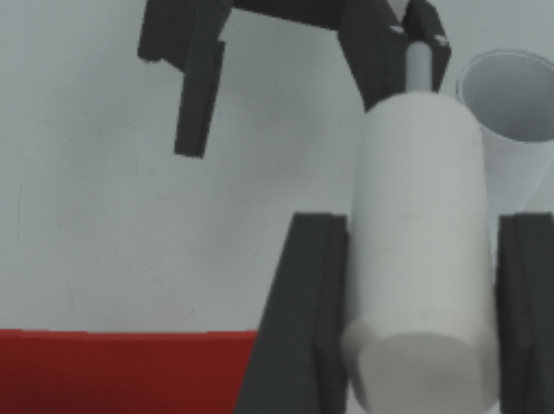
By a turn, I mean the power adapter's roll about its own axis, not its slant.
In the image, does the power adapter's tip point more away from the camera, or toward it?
away
